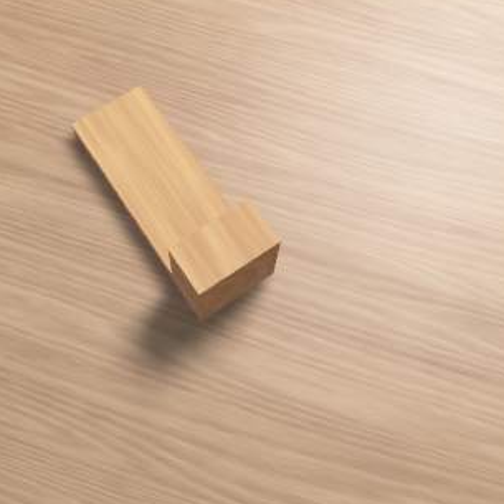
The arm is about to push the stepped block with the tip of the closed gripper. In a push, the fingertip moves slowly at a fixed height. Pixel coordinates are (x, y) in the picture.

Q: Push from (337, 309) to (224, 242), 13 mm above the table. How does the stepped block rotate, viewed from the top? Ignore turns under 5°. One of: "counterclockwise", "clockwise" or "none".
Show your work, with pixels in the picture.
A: In the picture, it goes mostly left.
The center of mass is at (191, 221).
The push's line passes through the center of mass.
Pushing left, through the center of mass, slides it with almost no turn.
Answer: none
